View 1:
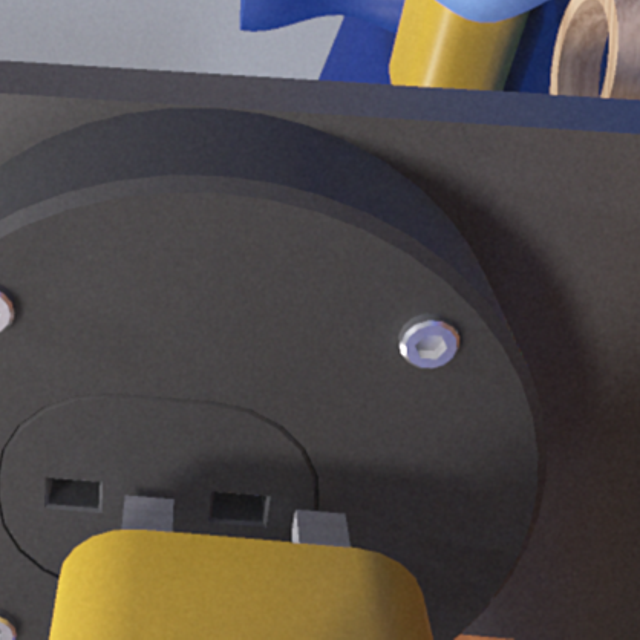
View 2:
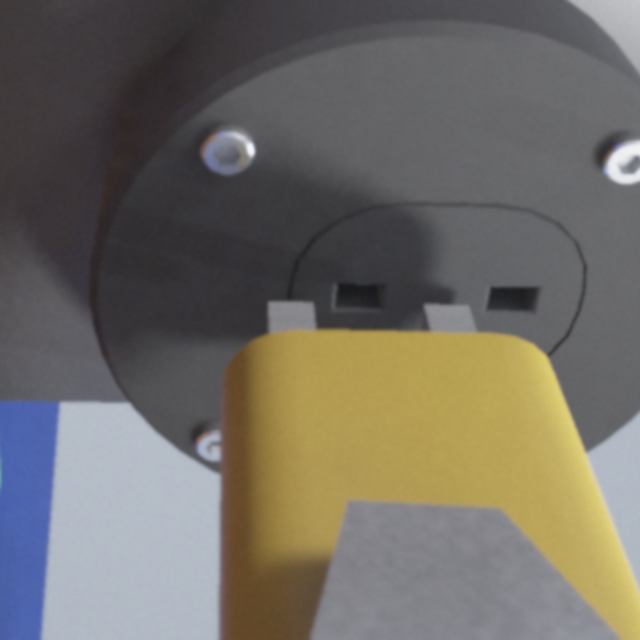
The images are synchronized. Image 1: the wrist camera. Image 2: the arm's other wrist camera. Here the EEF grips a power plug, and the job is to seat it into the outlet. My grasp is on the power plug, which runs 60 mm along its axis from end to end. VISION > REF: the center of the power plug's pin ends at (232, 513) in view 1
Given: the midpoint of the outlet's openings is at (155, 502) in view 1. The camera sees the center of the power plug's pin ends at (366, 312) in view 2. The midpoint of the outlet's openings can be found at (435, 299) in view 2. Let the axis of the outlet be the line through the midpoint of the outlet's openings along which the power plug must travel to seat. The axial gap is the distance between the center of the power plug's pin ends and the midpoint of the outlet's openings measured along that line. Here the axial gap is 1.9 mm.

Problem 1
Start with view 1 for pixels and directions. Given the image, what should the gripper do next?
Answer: Move the power plug 1.0 cm left. Then slide it straight in.
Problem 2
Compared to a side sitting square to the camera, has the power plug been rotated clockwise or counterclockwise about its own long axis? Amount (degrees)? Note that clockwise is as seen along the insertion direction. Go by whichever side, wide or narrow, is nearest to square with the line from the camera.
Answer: clockwise, 6°
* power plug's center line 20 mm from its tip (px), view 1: (236, 638)
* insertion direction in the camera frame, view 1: [0.08, -0.46, 0.89]
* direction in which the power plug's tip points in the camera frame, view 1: [0.08, -0.47, 0.88]
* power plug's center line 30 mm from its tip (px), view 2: (400, 495)
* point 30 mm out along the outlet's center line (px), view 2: (484, 480)
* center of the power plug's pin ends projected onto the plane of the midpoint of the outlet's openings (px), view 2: (365, 302)
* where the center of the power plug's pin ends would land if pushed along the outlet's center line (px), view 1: (232, 503)
